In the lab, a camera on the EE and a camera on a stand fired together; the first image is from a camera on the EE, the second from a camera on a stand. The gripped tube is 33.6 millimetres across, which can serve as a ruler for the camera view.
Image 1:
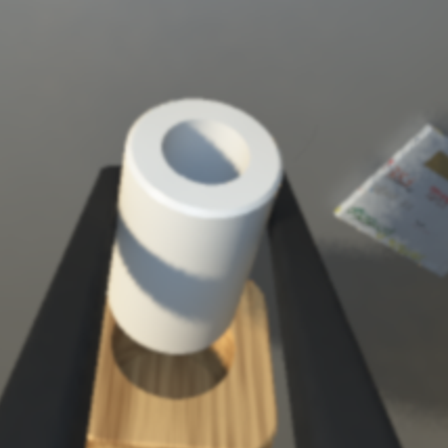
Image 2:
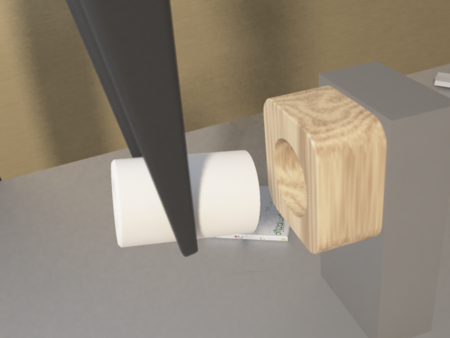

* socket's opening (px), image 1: (173, 341)
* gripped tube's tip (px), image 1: (173, 291)
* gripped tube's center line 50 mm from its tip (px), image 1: (203, 159)
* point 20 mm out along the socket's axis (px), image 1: (180, 290)
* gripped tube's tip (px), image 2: (246, 191)
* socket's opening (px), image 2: (289, 178)
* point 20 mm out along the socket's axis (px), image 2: (244, 189)
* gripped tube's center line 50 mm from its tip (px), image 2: (122, 202)
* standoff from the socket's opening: 19.6 mm
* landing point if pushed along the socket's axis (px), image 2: (291, 179)
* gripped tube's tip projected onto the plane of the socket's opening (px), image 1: (167, 341)
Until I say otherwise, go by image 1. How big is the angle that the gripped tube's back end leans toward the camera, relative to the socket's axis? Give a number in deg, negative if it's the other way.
8.4
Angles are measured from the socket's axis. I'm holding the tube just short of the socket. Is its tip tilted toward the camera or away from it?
Away from the camera.
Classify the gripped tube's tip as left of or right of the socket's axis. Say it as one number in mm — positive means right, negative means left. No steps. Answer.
-1.7
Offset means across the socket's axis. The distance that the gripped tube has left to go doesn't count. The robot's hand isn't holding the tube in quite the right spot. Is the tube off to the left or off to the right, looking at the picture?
It's off to the left.
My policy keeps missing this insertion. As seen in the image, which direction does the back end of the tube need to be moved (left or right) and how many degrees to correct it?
Left, 3.4 degrees
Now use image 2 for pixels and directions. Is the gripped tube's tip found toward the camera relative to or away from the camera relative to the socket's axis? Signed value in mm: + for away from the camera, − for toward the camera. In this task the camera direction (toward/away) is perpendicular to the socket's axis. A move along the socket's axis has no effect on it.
-1.4
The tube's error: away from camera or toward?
Toward the camera.
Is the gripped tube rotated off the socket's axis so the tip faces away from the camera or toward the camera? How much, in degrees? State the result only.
away, 2.4°
